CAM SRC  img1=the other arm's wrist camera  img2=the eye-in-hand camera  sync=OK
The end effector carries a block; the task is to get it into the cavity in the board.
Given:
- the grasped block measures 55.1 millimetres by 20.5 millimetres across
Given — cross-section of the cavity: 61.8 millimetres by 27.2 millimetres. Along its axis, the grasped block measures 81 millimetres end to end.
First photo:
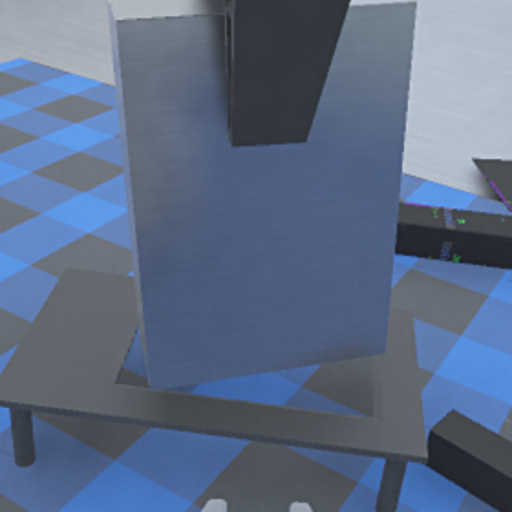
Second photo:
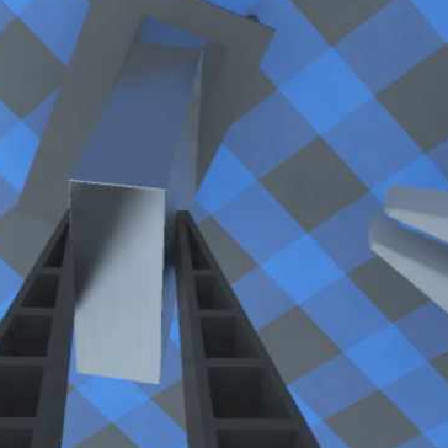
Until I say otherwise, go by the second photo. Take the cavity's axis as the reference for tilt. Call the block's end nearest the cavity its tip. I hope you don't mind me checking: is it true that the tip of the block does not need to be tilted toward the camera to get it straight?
Yes
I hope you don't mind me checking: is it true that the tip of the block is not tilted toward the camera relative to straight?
No
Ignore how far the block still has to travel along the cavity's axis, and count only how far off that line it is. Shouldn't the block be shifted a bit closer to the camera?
No
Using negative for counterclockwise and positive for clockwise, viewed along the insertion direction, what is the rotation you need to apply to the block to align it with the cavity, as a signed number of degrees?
+20°
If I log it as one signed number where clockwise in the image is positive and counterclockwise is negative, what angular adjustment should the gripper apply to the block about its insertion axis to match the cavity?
20°
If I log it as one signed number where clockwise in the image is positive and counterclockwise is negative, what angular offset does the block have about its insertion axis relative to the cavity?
-20°
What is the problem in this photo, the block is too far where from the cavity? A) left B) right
B
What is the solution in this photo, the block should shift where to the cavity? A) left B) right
A
